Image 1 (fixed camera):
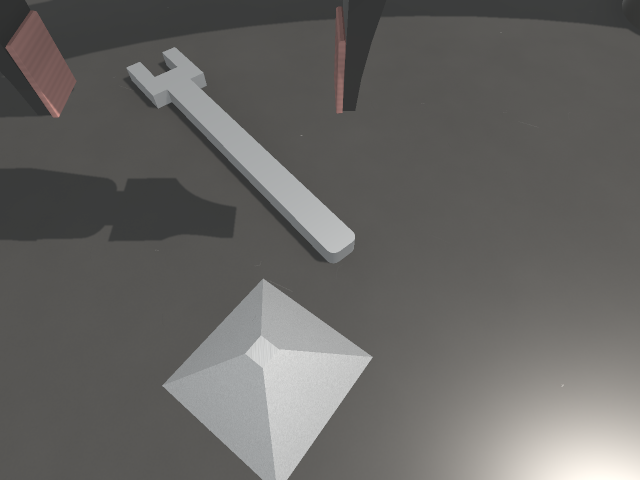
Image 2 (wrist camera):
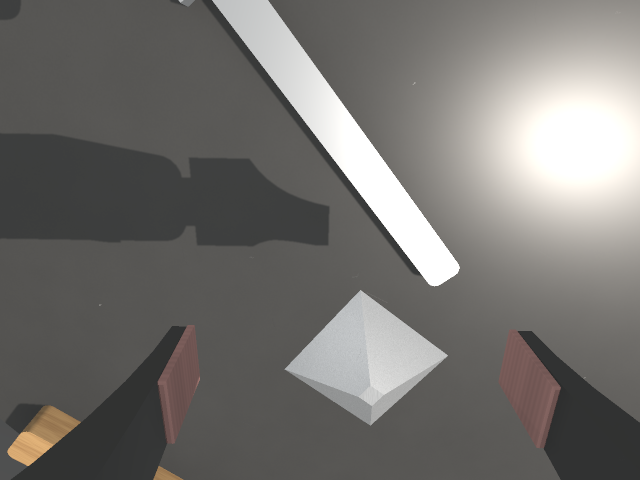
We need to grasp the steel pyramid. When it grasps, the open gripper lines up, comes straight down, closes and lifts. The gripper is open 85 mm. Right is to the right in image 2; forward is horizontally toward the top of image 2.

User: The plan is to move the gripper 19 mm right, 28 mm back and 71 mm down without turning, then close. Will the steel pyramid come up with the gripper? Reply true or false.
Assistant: false

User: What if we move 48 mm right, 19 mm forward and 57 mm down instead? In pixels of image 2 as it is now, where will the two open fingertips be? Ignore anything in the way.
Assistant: [356, 220] and [574, 223]

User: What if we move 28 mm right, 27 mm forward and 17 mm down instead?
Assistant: [300, 237] and [589, 242]

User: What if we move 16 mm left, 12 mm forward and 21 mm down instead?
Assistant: [159, 280] and [430, 284]
